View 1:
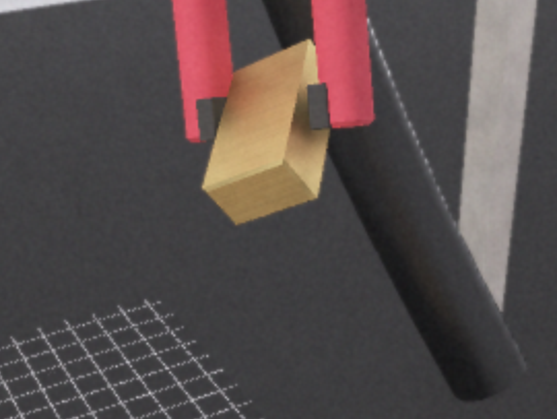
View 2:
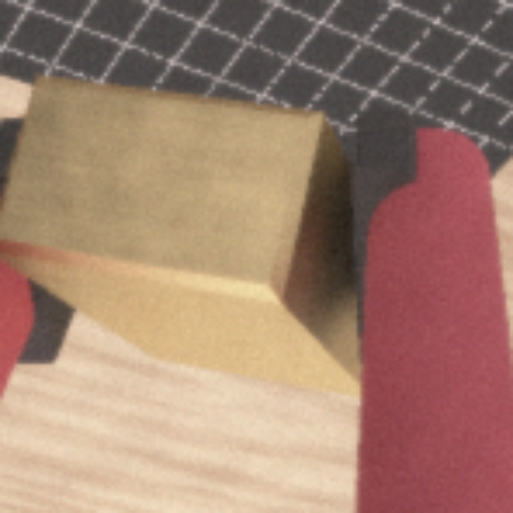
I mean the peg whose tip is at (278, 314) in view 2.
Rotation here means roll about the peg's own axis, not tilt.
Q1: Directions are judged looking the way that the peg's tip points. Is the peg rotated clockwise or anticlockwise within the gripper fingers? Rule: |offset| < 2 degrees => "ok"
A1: clockwise
